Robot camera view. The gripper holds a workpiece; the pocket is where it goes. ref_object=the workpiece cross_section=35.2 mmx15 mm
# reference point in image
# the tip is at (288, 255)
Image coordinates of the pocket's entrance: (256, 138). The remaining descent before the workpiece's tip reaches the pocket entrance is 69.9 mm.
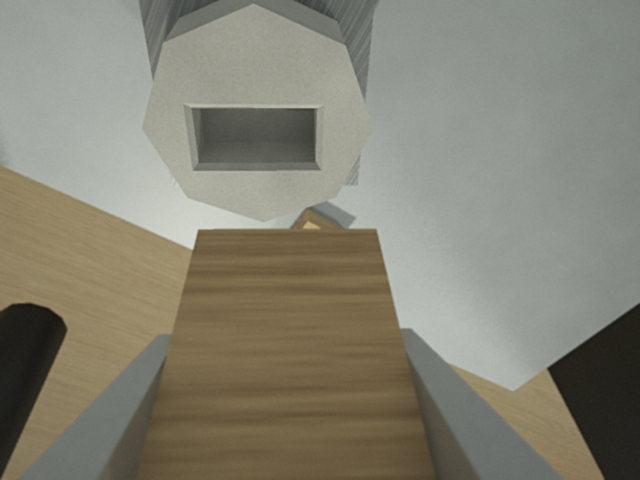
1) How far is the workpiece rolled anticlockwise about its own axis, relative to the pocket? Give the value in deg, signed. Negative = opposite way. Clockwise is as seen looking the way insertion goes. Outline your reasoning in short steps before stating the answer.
Across its tip, its midline runs from (205, 256) to (369, 255)
Matched to the pocket, that would run from (205, 256) to (369, 255)
So it's rolled about 0°
=> 0
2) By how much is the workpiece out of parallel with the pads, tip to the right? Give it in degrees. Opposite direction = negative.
1
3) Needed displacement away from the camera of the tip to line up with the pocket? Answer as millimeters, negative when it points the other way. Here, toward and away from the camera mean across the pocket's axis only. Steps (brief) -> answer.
Tip at (288, 255), pocket at (256, 138)
Gap along the axis ≈ 69.9 mm
Pushed straight in, it lands at (286, 116)
Its miss has a component of 23.9 px nearer to the camera
Scale that way ≈ 2.87 px/mm
Offset = 23.9 / 2.87 = 8.3 mm
=> 8.3
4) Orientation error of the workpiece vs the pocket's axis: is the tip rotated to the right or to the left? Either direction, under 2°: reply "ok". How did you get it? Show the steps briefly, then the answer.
Tip at (288, 255)
30 mm back along its center line: (288, 375)
If it were straight, that would be at (290, 375)
The difference has a component of 2.4 px to the left
At about 6.26 px/mm, that's 2.4 / 6.26 = 0.4 mm
Its tail end leans asin(0.4 / 30) = 1° that way, so its tip points to the right
=> ok
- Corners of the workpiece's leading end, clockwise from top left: (202, 229), (372, 229), (366, 279), (209, 281)
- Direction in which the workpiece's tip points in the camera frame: [-0.05, -0.61, 0.79]
